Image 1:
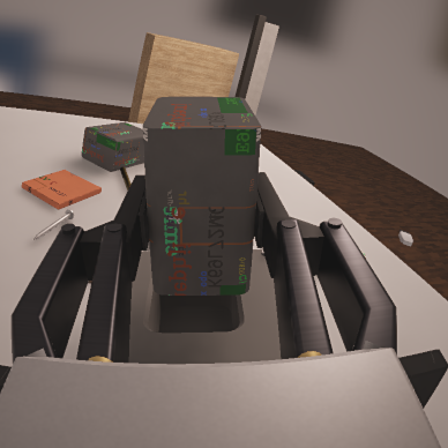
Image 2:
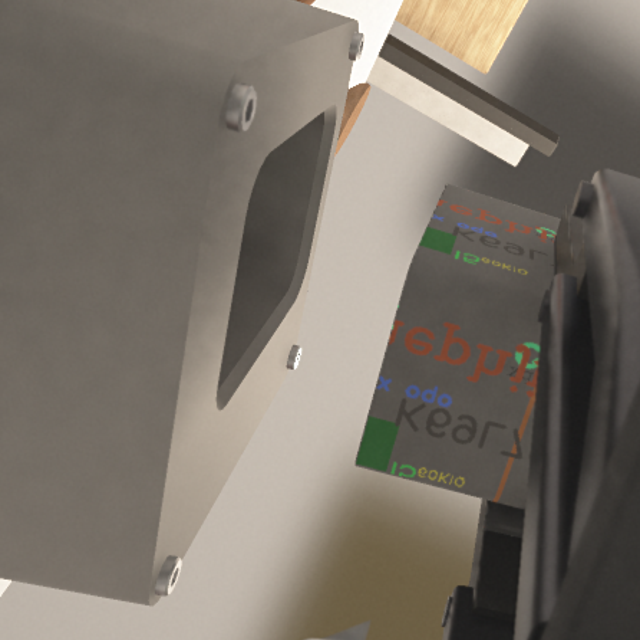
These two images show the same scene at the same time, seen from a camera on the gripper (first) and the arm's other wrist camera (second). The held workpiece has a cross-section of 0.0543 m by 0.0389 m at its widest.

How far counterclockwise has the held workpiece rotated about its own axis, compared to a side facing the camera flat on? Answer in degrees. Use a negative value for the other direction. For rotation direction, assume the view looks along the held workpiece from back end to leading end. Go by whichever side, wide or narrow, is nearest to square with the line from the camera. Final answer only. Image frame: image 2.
25
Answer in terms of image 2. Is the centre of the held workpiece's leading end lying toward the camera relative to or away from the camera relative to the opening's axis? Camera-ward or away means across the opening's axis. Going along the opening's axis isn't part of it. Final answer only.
Toward
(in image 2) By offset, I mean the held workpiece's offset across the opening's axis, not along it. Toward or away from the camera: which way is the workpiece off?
Toward the camera
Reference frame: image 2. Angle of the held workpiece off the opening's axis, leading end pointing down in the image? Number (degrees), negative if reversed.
-2
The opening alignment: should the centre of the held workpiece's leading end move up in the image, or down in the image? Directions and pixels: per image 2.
Up
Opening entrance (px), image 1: x=193, y=290
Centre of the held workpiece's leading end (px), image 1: x=200, y=256
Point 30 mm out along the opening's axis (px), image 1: x=191, y=239
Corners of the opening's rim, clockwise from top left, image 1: x=157, y=259, x=231, y=258, x=241, y=328, x=146, y=329
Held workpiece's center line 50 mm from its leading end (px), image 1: x=201, y=151
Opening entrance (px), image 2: x=284, y=242
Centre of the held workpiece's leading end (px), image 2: x=405, y=309
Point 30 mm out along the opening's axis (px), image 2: x=439, y=282
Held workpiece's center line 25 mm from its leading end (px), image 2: x=532, y=346
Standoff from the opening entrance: 25.2 mm
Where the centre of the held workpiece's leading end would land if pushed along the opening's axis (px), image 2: x=269, y=275
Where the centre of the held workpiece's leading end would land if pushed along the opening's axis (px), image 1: x=201, y=299
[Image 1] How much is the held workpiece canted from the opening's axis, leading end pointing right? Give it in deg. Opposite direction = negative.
-1
